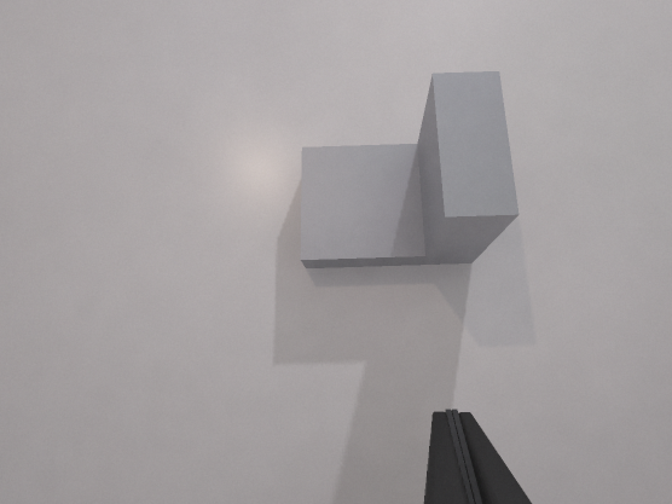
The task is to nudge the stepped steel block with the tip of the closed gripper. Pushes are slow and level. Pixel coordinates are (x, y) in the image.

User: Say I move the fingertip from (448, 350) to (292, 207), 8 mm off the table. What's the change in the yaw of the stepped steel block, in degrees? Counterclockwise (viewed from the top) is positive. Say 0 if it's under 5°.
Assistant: -31
